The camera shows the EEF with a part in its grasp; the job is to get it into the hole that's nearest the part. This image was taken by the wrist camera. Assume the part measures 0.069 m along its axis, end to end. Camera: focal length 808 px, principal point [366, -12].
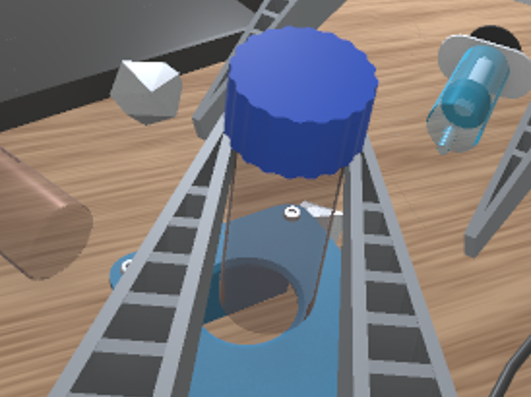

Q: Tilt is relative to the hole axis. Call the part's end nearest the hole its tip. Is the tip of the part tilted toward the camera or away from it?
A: away

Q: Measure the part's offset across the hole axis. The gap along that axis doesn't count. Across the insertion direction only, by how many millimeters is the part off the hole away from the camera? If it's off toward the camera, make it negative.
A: -2.8 mm

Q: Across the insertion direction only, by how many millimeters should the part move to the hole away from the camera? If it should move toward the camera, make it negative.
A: +2.8 mm

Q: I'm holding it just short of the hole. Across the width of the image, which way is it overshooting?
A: To the right.

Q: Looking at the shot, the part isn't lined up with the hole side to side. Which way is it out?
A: Right

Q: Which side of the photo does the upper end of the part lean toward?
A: The right.

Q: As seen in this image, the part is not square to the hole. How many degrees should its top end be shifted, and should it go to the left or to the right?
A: 2 degrees, to the left
